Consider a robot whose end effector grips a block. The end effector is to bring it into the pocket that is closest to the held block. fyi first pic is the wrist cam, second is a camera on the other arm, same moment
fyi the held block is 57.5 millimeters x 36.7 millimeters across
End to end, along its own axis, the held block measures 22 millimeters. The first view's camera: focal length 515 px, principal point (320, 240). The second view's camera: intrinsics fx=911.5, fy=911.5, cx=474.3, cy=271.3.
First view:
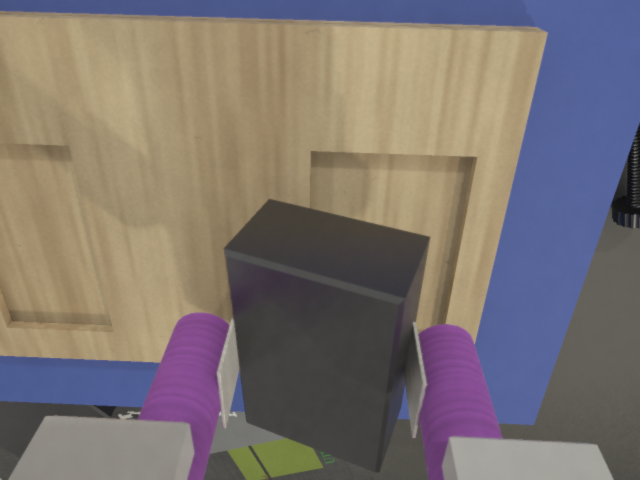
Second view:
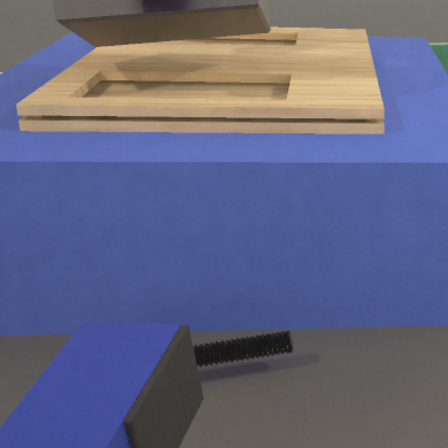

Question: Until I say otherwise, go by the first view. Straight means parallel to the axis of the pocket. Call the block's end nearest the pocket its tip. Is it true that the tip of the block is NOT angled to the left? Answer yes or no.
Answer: yes
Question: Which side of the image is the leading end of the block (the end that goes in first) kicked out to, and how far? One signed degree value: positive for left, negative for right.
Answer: -21°
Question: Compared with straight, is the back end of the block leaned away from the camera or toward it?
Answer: Away from the camera
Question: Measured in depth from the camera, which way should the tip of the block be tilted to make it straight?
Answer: Away from the camera
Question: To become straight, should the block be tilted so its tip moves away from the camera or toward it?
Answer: It should be tilted so its tip moves away from the camera.
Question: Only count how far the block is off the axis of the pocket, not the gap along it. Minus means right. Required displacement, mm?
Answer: -11.1 mm
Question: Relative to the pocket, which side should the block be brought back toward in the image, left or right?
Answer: Right
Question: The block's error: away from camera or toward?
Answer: Away from the camera.
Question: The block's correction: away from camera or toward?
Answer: Toward the camera.
